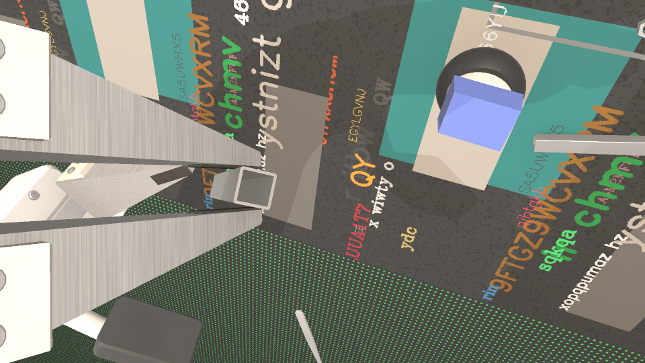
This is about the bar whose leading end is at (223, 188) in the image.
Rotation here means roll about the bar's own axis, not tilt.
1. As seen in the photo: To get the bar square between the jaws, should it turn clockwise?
No
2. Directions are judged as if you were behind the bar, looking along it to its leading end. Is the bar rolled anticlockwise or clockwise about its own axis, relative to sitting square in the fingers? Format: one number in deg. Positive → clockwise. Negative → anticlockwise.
+13
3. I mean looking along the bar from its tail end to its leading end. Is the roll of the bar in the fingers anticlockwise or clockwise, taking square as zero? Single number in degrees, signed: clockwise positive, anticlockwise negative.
+13
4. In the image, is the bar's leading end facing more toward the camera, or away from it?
Away
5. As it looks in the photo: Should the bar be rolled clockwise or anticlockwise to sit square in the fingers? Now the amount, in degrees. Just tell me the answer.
Anticlockwise, 13°
